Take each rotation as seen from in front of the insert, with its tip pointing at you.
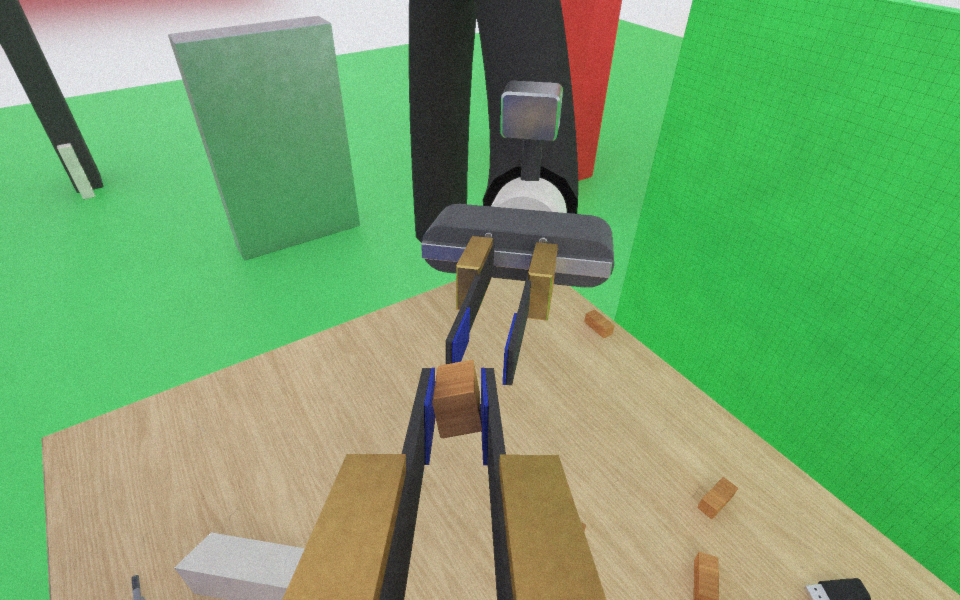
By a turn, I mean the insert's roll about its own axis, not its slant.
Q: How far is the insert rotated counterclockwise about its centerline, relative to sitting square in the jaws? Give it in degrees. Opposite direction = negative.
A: -11
